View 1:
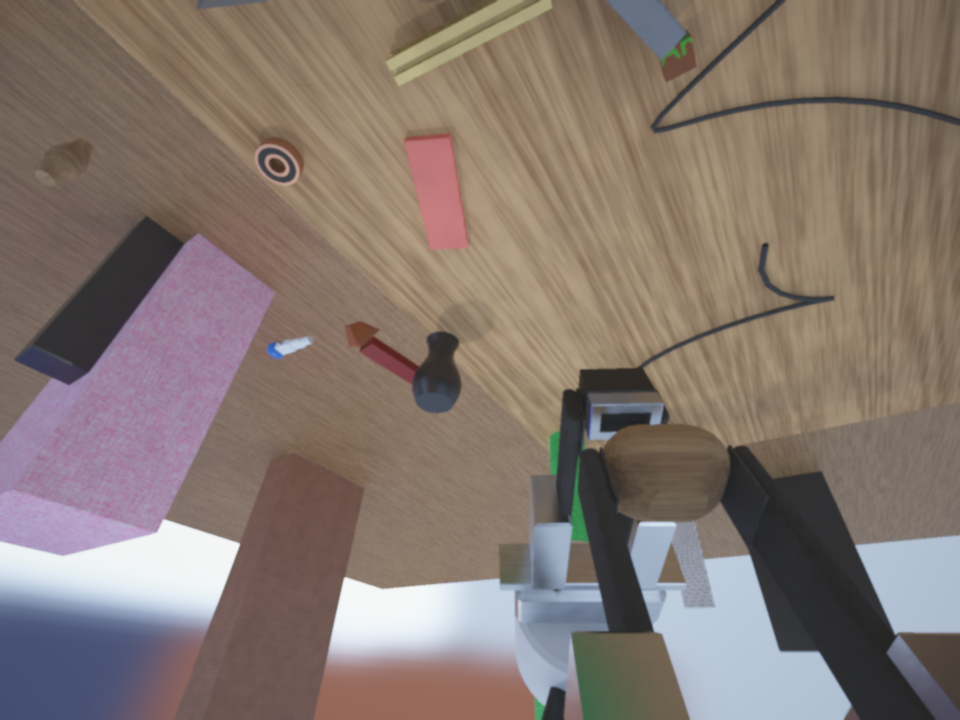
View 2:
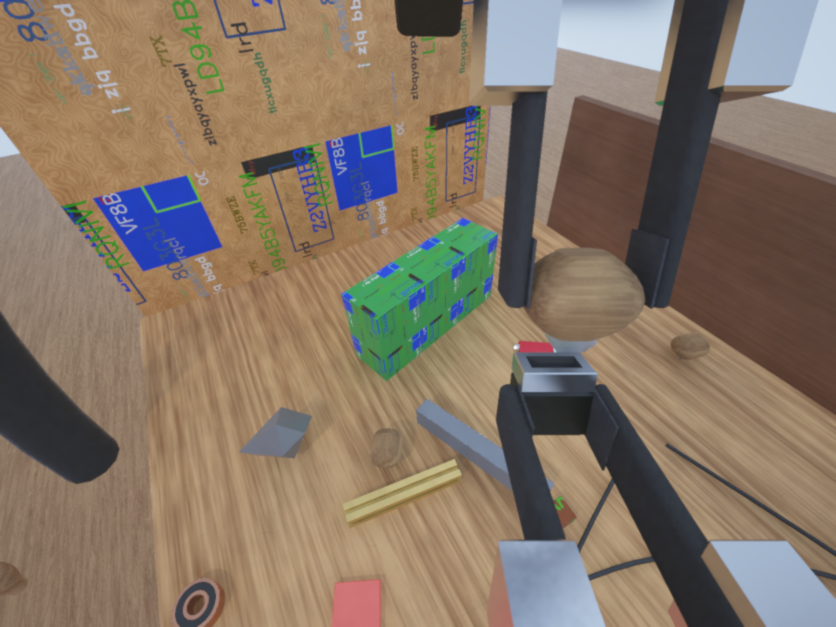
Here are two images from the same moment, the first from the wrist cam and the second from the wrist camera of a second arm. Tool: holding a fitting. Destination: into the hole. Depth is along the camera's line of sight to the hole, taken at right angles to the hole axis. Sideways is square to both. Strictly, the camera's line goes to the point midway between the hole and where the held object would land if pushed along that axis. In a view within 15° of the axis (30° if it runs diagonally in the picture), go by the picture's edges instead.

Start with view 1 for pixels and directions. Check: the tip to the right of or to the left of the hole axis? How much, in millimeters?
Right, 4.0 mm
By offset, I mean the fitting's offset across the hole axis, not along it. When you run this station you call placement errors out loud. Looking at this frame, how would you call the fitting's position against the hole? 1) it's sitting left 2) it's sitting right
2
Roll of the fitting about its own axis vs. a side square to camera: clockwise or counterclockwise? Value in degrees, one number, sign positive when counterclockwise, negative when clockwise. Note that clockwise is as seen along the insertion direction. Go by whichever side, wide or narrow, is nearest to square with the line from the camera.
-26
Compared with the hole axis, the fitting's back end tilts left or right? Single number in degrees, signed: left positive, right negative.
0
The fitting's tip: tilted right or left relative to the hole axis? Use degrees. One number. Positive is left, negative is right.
0
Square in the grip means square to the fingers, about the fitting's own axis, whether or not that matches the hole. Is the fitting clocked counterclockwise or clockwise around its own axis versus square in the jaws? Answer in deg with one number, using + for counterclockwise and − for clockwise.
0
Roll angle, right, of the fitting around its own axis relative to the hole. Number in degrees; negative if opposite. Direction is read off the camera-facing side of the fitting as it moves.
0
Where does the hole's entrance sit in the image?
x=625, y=422
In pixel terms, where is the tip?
x=642, y=430
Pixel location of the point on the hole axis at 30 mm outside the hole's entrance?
x=652, y=487
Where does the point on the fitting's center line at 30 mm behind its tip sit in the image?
x=674, y=499
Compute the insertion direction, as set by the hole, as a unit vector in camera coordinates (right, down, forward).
[0.03, -0.48, 0.88]
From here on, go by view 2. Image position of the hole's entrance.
x=553, y=361
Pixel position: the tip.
x=568, y=349
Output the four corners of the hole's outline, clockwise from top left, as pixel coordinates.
x=525, y=356, x=574, y=356, x=583, y=367, x=531, y=367
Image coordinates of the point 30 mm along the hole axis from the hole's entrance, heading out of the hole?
x=566, y=275
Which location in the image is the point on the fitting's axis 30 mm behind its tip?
x=583, y=260
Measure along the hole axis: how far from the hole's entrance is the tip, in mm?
4.6 mm
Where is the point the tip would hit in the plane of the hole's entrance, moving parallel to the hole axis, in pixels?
x=566, y=361
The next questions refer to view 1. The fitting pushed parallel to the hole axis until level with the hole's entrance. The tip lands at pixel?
x=638, y=422
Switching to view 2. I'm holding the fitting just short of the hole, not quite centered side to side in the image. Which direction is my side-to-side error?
Rightward.
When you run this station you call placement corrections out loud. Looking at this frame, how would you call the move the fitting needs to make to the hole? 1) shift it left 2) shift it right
1
